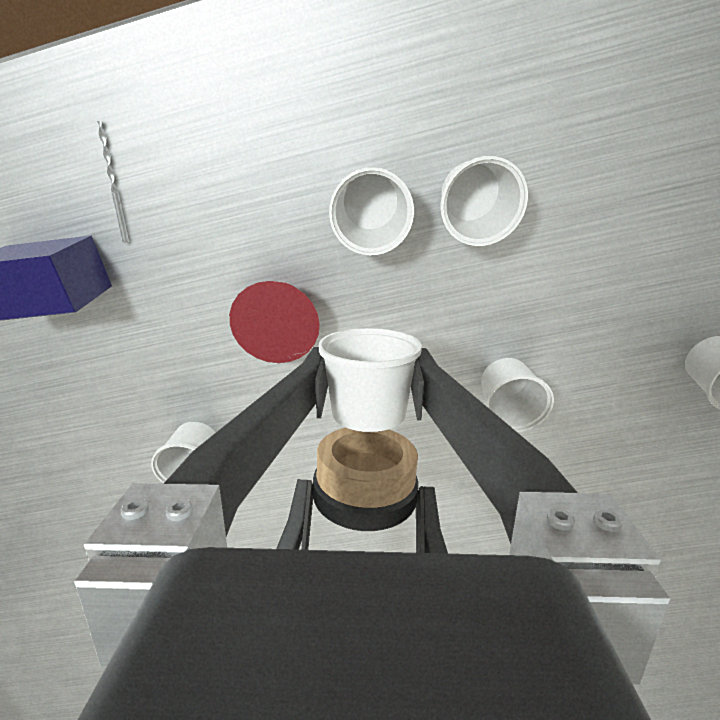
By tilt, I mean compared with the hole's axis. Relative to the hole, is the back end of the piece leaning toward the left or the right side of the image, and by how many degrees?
Toward the left side, 2 degrees

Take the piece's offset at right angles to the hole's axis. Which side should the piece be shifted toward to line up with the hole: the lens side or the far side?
the far side

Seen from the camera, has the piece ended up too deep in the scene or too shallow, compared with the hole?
Too shallow
